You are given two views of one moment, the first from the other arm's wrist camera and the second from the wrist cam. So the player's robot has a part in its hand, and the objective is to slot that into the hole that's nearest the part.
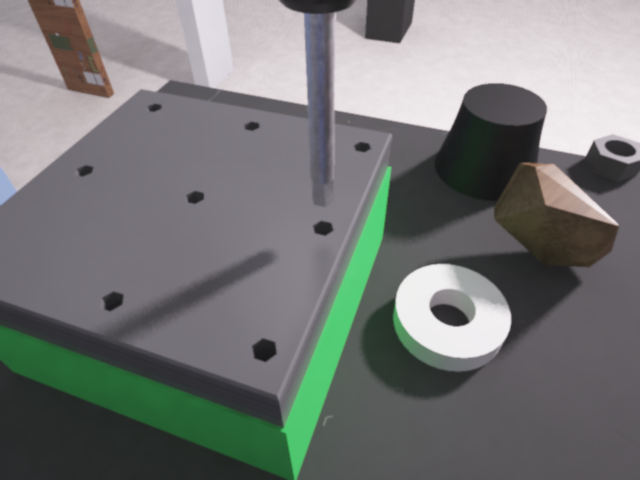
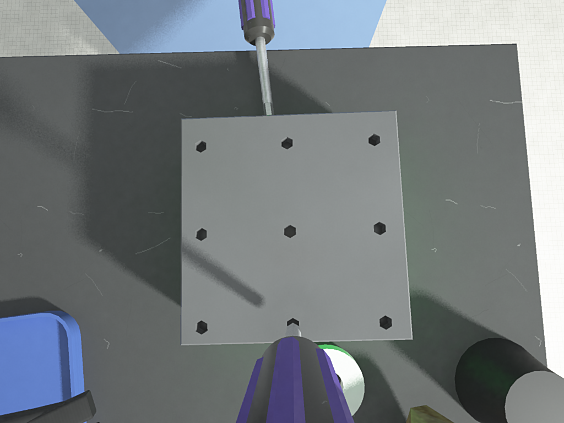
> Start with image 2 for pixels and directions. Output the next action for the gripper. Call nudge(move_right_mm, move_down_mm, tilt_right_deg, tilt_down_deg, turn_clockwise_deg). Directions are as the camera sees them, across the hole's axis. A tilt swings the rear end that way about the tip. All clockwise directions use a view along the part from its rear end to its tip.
nudge(0.0, 0.0, 0, 0, 0)
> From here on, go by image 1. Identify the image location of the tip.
(322, 200)
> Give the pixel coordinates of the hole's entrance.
(323, 228)
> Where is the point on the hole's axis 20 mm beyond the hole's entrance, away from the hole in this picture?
(322, 182)
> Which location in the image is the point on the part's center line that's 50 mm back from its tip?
(320, 47)
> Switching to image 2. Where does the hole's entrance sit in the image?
(293, 325)
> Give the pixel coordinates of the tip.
(293, 330)
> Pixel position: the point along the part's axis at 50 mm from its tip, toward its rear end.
(293, 360)
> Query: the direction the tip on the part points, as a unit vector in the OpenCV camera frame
[0.03, 0.12, 0.99]
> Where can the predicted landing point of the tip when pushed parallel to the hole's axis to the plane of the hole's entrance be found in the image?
(293, 325)
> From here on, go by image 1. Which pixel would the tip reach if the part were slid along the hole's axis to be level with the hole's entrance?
(323, 228)
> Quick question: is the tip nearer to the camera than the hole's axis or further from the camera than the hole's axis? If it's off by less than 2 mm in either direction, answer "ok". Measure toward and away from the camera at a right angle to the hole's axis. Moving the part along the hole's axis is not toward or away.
ok
